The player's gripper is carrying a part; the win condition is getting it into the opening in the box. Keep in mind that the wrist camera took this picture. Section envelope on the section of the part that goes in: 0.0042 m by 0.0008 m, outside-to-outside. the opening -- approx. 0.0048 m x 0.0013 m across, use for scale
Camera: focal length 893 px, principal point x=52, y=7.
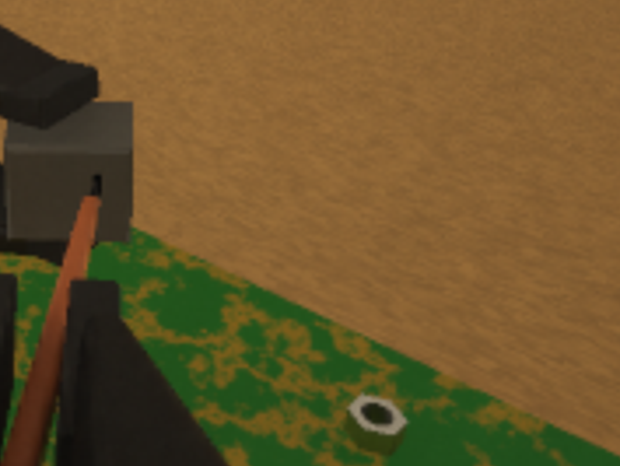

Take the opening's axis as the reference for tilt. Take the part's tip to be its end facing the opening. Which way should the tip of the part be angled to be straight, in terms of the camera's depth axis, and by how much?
Toward the camera, 9°

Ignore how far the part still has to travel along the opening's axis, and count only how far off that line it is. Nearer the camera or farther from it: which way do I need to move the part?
Farther from it.

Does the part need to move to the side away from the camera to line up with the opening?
Yes

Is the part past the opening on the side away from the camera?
No

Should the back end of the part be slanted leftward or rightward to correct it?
It should be slanted rightward.

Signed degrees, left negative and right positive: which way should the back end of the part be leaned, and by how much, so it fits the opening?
+6°

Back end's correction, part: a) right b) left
a
